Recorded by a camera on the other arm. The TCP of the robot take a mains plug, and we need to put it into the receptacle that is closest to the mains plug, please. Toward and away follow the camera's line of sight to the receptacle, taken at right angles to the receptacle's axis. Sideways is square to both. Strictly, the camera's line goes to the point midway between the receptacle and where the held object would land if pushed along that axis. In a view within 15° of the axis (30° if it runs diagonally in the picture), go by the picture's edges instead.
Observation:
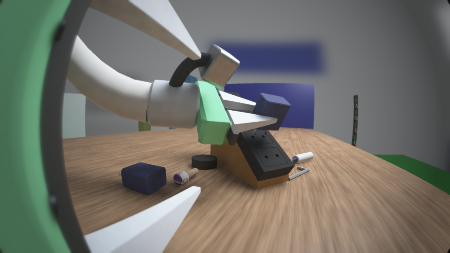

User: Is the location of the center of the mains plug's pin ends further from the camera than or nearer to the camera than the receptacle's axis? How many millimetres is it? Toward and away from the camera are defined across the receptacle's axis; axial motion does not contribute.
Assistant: Hard to tell from this view: somewhere between 6 mm nearer and 6 mm further. I'd look again from closer, or from another side.

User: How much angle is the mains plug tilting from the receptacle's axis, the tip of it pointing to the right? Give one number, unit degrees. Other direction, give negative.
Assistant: 0
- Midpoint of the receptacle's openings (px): [258, 136]
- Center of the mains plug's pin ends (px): [260, 133]
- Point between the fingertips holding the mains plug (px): [272, 114]
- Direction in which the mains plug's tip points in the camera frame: [-0.25, 0.79, 0.56]
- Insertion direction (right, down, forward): [-0.25, 0.79, 0.56]
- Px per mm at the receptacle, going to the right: 0.7
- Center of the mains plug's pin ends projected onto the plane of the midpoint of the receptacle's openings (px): [258, 136]
